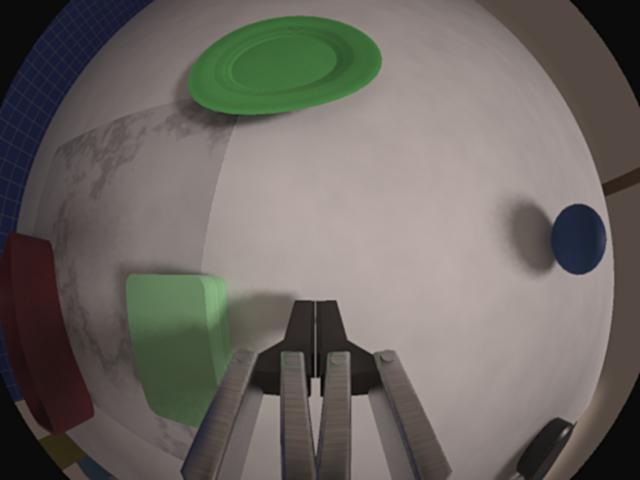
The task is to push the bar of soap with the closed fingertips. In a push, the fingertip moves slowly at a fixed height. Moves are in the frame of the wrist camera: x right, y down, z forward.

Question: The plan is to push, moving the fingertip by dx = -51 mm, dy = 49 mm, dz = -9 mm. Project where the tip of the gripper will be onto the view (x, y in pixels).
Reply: [218, 398]

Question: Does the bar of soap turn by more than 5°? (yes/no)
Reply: yes

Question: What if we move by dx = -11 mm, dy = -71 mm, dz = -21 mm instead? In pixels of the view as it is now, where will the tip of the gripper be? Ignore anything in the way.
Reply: [284, 132]
